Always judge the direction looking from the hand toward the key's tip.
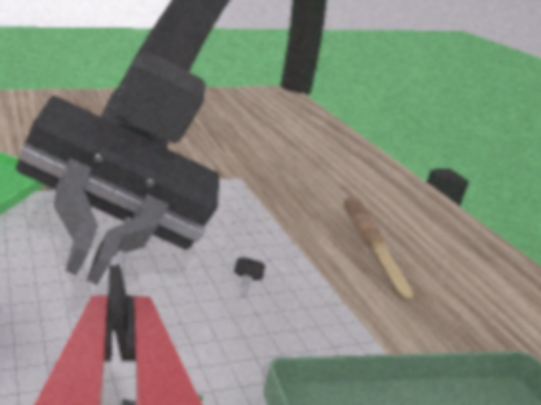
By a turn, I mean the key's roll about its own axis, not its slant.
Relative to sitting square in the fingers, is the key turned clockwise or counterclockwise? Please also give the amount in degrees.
Counterclockwise, 12°
